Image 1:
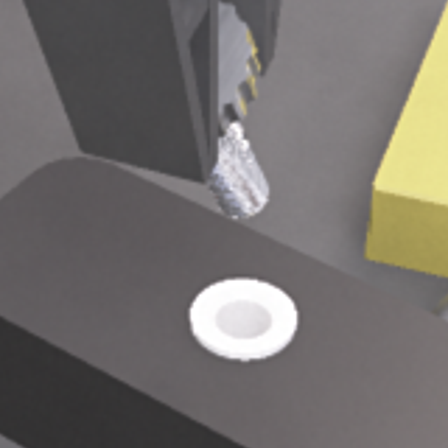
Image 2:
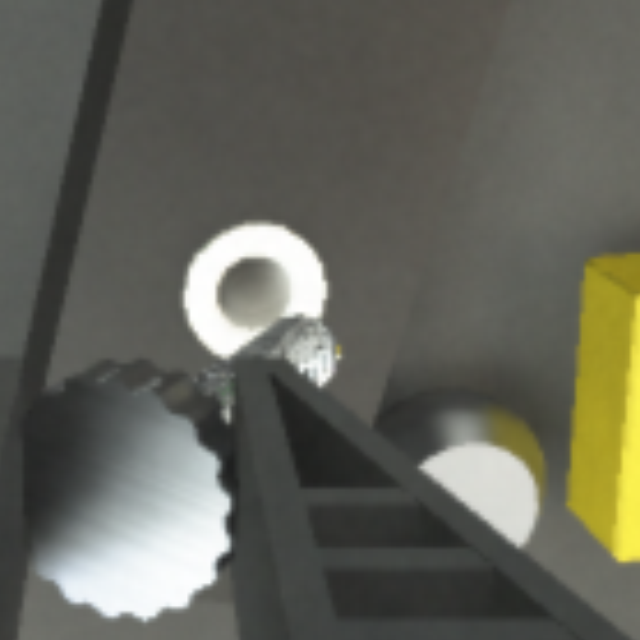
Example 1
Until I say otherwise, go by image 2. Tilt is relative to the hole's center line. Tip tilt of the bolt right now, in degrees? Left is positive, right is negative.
-31°
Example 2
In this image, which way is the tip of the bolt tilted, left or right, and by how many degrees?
Right, 31 degrees
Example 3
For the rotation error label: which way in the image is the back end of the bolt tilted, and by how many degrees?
Left, 31°
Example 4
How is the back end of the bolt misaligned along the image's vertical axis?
Tilted up
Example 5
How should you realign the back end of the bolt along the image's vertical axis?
Tilt it down
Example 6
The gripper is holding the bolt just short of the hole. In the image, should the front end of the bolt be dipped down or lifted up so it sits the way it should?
up
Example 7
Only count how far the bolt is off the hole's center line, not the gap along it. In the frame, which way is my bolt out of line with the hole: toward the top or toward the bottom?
top
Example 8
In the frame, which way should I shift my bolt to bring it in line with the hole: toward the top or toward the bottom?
bottom
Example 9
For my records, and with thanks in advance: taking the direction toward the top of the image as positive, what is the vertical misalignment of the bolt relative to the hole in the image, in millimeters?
+1.3 mm
